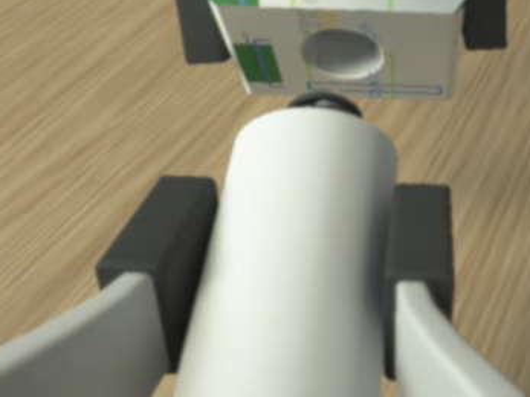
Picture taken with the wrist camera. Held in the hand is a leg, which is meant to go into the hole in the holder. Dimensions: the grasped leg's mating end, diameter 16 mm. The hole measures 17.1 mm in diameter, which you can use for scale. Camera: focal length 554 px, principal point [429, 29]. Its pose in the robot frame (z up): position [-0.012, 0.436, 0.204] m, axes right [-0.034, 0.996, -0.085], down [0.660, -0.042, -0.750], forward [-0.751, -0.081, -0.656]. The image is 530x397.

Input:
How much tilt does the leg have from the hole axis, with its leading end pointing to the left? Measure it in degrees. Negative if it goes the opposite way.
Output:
0
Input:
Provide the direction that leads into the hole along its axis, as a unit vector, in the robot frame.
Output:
[-0.99, 0.00, 0.16]
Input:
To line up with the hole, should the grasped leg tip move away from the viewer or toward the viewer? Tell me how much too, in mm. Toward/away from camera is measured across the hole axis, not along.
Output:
away, 0.6 mm
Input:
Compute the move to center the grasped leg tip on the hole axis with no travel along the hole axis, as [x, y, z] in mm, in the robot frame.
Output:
[-0.2, 1.4, -1.0]
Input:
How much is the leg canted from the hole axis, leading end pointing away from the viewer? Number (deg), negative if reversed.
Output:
7
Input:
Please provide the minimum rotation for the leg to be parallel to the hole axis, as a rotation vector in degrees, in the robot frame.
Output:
[0, 7, -2]
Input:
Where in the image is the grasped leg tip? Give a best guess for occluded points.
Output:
[324, 115]
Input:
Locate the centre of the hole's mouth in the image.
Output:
[342, 55]
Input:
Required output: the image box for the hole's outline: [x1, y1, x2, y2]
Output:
[302, 30, 380, 77]
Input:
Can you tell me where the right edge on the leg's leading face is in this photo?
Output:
[360, 119]
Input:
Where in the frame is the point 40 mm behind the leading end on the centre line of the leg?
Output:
[290, 331]
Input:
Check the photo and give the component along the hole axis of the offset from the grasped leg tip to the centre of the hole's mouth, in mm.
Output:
15.7 mm
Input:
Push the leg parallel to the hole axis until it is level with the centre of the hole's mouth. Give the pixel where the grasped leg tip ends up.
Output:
[334, 52]
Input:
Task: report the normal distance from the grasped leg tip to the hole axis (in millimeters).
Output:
1.7 mm
